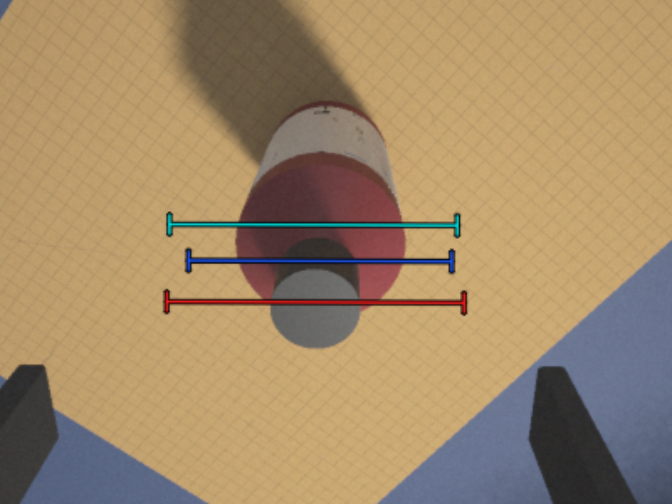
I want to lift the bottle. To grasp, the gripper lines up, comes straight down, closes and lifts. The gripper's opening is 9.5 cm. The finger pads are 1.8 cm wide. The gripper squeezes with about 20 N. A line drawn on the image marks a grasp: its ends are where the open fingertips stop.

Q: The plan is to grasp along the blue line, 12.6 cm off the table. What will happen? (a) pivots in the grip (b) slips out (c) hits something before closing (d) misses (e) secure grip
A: e
